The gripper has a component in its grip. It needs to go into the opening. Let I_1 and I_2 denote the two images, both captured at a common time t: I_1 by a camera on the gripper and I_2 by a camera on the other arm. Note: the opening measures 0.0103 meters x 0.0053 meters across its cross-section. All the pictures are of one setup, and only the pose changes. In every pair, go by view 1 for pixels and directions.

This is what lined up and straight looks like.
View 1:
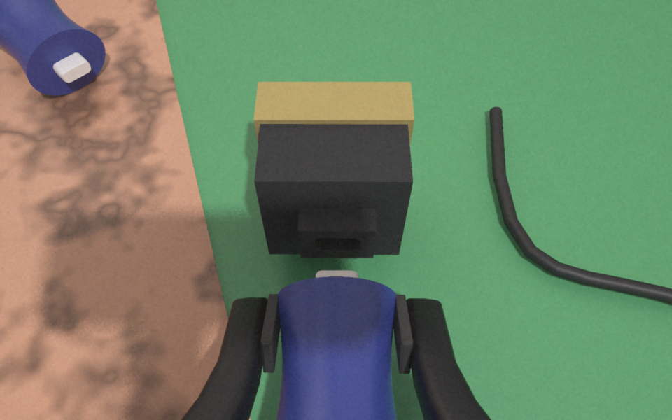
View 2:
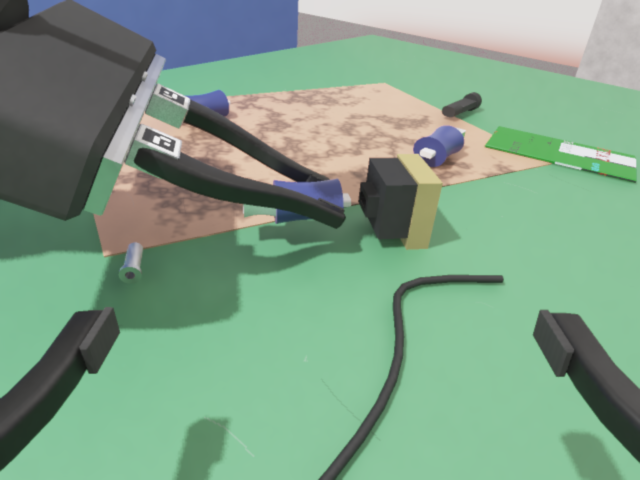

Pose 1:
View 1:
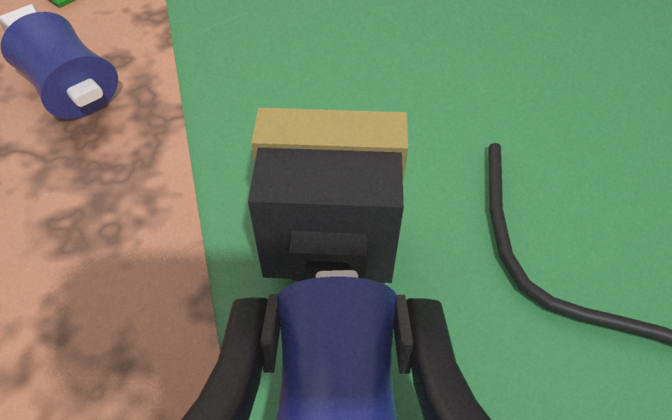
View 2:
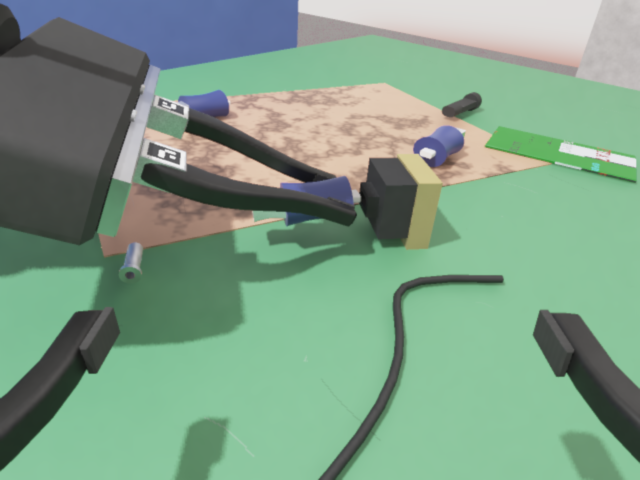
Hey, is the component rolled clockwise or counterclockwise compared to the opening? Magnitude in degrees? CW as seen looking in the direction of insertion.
4° counterclockwise
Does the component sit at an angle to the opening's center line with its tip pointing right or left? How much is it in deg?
3° left
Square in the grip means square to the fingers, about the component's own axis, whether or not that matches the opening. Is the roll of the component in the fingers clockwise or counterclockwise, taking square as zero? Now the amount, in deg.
4° counterclockwise
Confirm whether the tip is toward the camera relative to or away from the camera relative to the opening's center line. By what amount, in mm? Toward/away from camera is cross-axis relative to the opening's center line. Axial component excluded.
3 mm toward

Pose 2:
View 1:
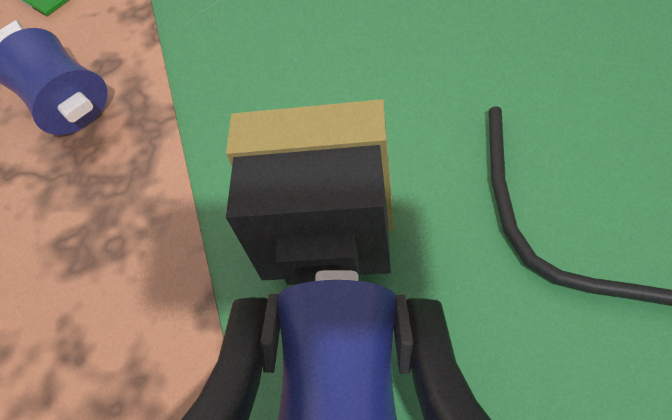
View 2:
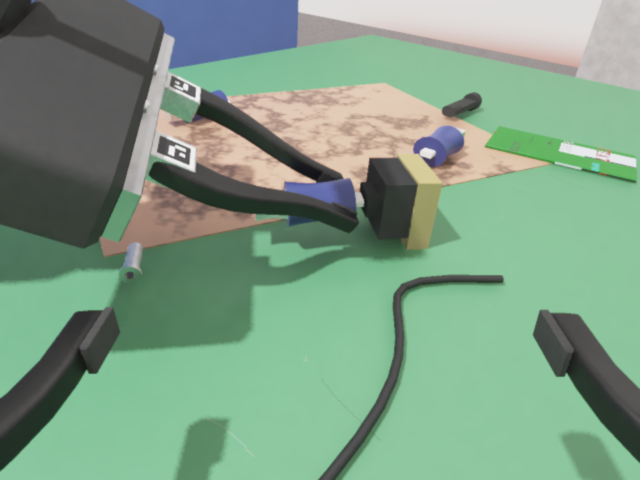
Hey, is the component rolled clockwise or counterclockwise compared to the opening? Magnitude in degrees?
8° clockwise
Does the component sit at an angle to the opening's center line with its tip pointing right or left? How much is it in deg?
0°
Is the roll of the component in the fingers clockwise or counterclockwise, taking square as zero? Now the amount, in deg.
0°
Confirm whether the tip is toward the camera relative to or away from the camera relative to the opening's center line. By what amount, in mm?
3 mm toward

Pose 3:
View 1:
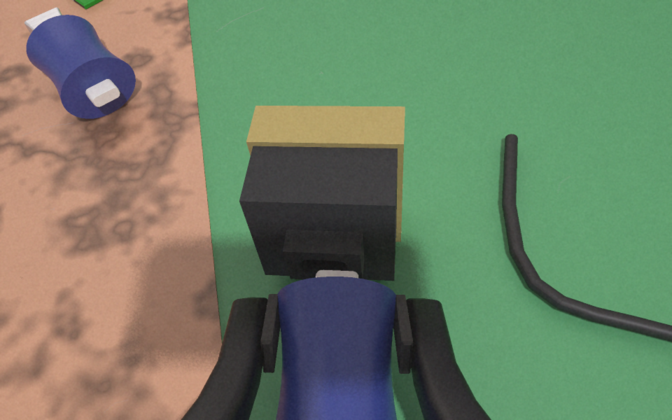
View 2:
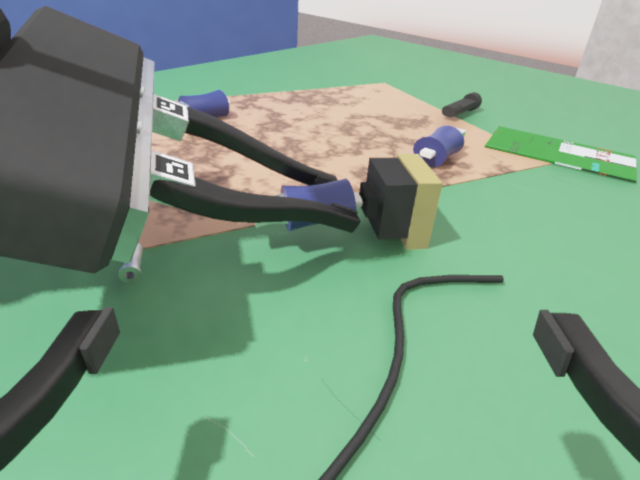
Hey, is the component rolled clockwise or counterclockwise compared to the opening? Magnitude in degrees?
9° clockwise
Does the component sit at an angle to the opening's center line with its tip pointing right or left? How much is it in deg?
5° left
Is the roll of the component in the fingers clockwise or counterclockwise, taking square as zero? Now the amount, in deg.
5° clockwise
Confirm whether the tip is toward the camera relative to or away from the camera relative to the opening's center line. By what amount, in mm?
3 mm toward

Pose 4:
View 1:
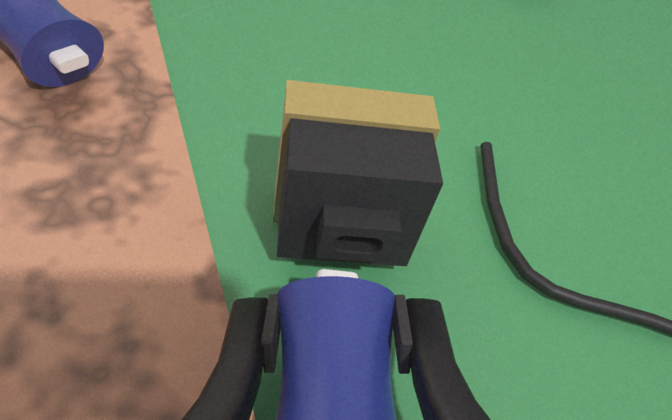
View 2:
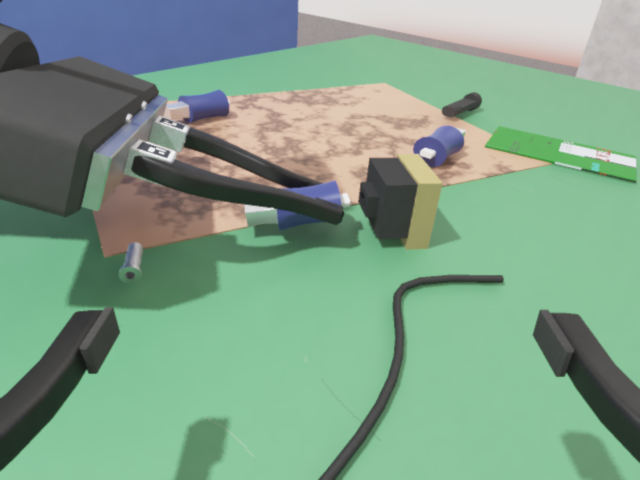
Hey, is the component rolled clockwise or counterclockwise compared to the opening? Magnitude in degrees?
3° clockwise
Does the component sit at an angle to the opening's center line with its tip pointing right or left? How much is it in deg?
2° right
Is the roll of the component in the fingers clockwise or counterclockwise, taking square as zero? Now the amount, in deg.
12° clockwise
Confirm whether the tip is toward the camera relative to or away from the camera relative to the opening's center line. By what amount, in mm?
2 mm away
